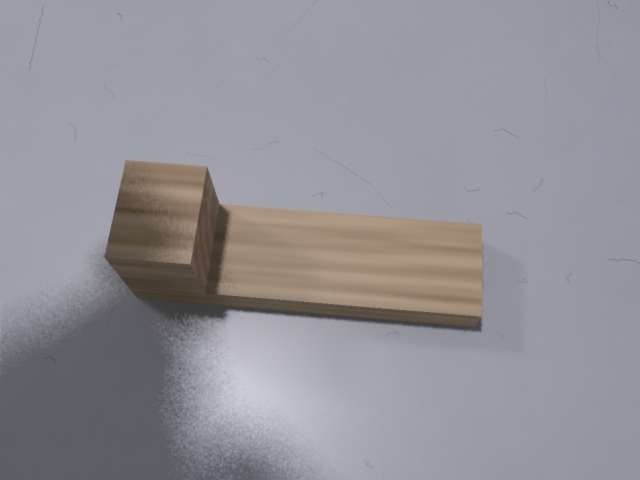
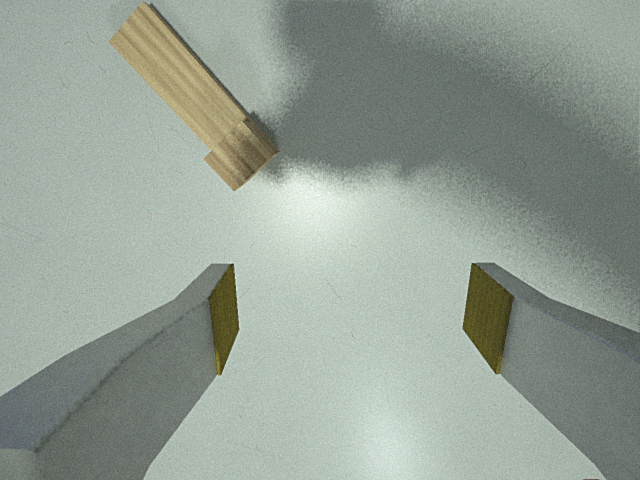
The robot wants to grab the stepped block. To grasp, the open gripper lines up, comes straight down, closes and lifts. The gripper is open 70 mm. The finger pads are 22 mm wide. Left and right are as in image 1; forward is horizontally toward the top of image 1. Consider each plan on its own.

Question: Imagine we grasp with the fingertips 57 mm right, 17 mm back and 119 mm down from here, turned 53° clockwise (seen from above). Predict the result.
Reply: The fingers miss it, and close on air.

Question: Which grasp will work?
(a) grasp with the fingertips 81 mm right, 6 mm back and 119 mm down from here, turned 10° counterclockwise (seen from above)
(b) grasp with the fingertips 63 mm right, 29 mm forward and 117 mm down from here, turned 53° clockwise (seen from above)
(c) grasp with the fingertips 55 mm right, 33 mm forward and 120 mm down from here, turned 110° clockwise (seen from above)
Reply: (b)

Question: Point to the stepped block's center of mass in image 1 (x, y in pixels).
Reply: (263, 251)

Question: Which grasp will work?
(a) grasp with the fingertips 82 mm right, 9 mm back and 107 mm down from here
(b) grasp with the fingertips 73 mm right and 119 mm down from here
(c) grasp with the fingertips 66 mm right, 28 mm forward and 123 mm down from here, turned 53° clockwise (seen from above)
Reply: (c)

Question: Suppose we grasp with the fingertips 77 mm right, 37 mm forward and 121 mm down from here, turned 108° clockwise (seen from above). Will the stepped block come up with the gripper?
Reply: No
